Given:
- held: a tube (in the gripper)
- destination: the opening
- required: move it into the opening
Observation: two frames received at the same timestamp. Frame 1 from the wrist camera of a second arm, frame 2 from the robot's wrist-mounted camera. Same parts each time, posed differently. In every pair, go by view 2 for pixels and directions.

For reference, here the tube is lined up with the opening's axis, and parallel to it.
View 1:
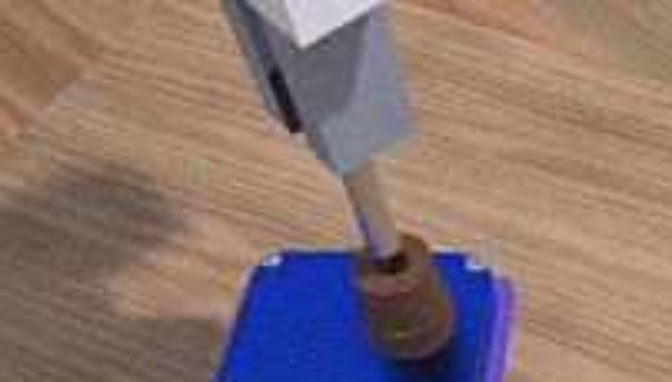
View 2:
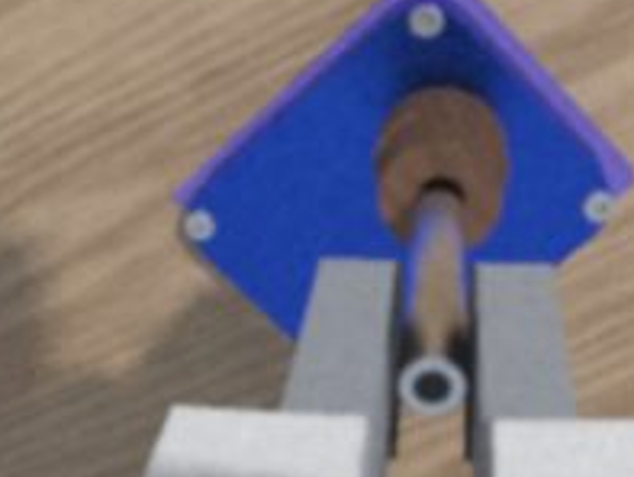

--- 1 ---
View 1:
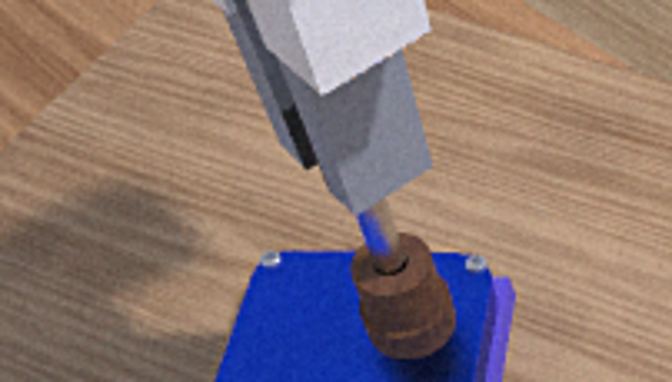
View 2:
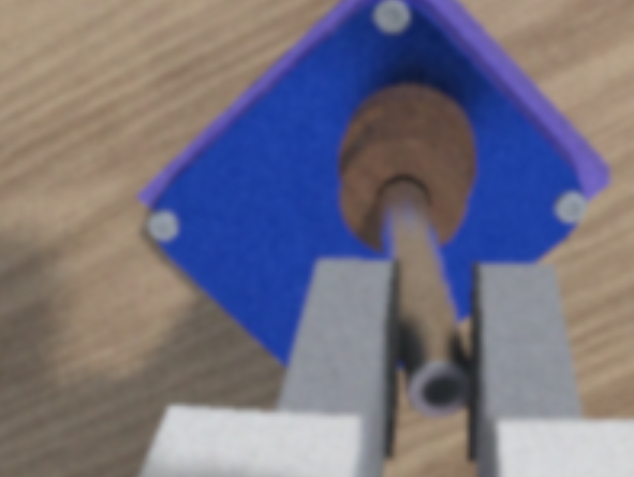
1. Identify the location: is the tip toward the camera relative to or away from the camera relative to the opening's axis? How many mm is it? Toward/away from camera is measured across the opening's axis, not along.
0.0 mm
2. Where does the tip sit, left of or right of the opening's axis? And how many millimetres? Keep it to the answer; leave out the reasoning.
0.0 mm
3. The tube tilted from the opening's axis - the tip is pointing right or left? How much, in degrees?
8° left
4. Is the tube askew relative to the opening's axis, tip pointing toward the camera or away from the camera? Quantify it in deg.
2° toward
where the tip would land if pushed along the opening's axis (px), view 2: [402, 200]
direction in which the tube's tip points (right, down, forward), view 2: [-0.10, -0.34, 0.93]
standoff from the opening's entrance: 1.9 mm
